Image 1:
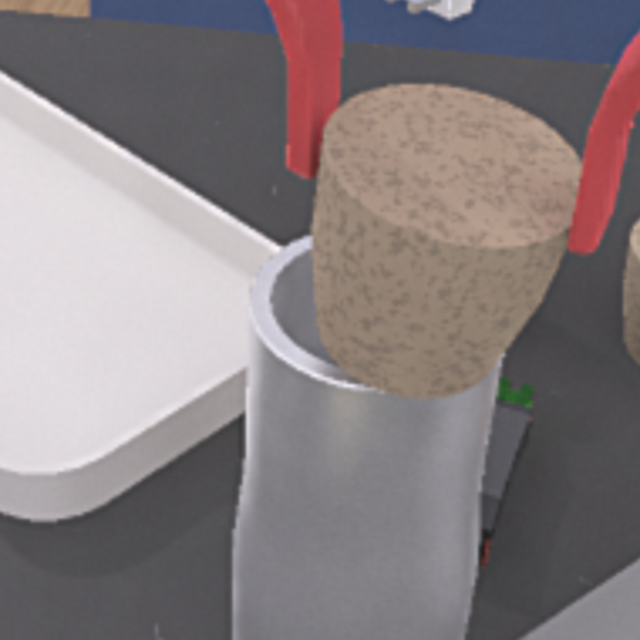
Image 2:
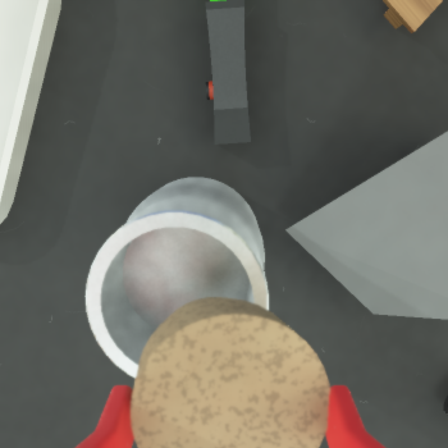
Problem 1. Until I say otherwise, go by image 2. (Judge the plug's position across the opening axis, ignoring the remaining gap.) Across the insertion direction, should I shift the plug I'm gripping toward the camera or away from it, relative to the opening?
I should shift it toward the camera.

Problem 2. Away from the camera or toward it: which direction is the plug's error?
Away from the camera.

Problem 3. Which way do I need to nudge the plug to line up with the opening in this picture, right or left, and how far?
Left, 10 mm

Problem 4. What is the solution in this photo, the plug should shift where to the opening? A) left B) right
A

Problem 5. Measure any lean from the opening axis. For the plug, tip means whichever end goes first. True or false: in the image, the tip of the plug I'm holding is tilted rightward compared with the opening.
False
